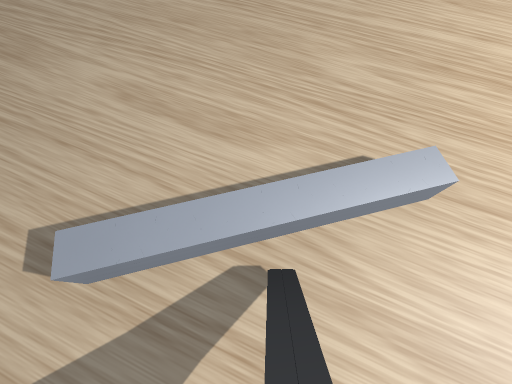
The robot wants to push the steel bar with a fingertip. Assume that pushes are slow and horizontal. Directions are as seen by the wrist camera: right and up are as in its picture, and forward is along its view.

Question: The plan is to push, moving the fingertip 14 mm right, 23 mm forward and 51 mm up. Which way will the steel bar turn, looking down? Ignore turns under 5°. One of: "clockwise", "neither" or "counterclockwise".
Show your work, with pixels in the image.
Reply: The push goes from (280, 274) to (299, 177).
In the image, it goes mostly up.
The center of mass is at (265, 213).
The push's line passes right of the center of mass.
Pushing up, right of the center of mass, turns it counterclockwise.
Answer: counterclockwise

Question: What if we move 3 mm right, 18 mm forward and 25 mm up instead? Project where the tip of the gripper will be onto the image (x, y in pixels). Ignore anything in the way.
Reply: (283, 221)
